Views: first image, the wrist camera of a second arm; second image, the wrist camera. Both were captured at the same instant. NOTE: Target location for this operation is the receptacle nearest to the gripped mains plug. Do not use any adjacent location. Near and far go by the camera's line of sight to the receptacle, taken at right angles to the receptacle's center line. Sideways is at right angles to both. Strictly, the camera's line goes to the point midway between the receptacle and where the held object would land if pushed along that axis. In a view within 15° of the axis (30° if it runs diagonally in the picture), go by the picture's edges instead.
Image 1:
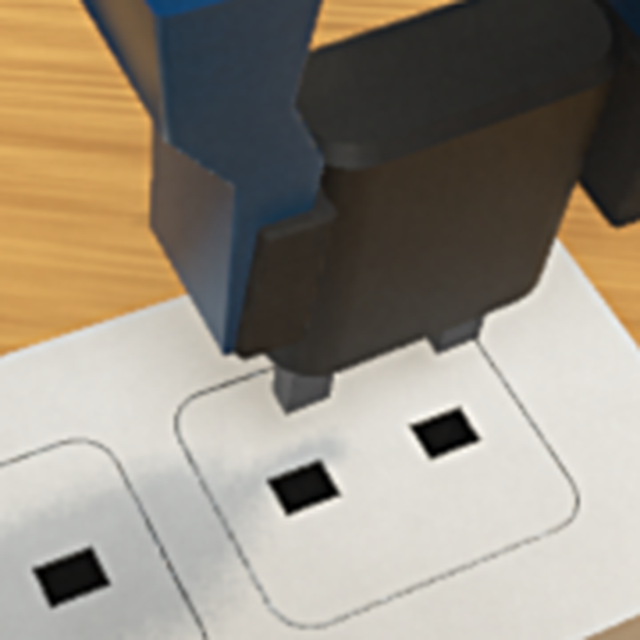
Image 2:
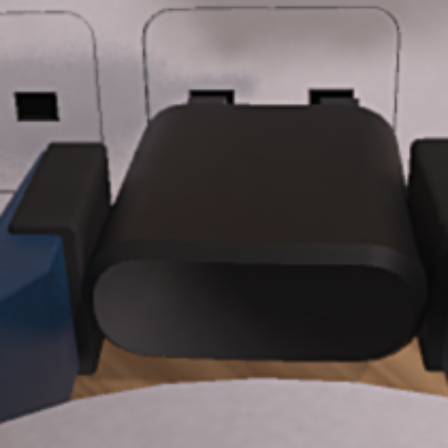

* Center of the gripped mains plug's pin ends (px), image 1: [375, 366]
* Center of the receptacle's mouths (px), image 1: [375, 459]
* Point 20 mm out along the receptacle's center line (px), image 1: [404, 378]
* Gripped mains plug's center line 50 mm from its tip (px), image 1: [438, 109]
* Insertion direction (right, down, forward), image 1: [-0.08, 0.58, 0.81]
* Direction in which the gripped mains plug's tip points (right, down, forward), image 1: [-0.03, 0.56, 0.83]
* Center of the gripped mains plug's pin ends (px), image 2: [273, 107]
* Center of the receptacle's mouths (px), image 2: [271, 104]
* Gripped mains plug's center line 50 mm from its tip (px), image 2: [256, 274]
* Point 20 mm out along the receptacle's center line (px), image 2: [273, 151]
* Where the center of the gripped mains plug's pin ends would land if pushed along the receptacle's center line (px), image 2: [272, 76]
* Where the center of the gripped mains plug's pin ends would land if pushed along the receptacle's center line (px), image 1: [356, 426]
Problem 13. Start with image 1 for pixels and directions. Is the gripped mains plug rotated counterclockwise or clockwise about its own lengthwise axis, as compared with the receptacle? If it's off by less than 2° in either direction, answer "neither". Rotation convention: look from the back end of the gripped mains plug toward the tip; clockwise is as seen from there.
neither
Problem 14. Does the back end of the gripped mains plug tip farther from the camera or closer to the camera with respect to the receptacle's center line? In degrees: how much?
Closer, 2°
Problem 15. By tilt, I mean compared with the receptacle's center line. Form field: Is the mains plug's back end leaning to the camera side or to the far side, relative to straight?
The back end leans 2° to the camera side.
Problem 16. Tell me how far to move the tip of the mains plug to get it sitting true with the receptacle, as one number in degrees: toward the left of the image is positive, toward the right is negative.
2°
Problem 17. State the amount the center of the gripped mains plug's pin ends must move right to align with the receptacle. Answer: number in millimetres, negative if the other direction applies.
+3.9
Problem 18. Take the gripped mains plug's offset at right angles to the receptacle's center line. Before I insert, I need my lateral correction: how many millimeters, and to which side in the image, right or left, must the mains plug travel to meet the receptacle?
3.9 mm, right
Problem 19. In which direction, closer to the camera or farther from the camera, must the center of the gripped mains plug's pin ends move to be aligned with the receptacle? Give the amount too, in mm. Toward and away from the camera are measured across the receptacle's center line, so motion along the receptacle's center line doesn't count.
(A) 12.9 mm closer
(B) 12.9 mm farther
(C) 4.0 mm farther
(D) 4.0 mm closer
D
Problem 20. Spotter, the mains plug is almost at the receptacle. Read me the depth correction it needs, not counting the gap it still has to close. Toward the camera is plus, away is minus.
+4.0 mm
